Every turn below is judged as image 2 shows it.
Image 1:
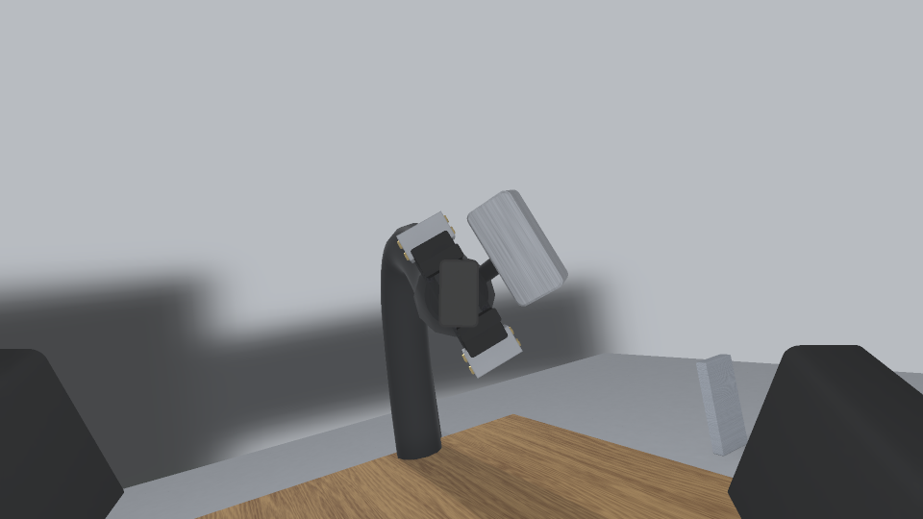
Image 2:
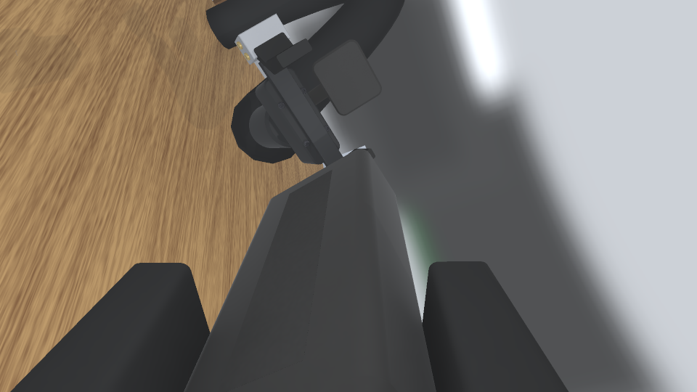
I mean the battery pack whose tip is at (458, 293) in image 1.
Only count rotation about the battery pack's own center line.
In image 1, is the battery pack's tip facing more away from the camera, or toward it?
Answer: Toward
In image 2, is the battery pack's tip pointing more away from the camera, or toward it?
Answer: Away
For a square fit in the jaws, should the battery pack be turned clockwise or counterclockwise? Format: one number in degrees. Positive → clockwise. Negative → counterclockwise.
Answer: 31
